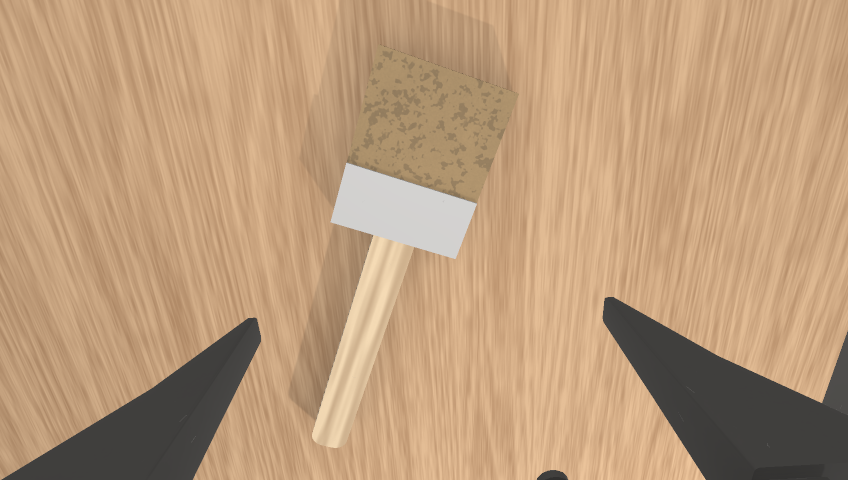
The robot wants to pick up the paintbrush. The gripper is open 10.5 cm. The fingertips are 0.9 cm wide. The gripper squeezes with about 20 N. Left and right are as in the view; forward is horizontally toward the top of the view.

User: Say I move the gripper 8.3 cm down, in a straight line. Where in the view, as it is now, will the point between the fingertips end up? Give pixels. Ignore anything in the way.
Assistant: [425, 224]

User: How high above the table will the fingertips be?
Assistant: -1.2 cm

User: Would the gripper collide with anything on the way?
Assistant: Yes.

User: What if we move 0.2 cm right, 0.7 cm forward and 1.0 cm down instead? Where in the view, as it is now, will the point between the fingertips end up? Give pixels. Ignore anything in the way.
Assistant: [435, 282]

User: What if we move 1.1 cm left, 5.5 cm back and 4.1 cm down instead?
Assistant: [400, 375]

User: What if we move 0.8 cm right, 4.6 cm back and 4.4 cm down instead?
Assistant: [446, 354]

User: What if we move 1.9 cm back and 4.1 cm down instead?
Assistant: [427, 304]
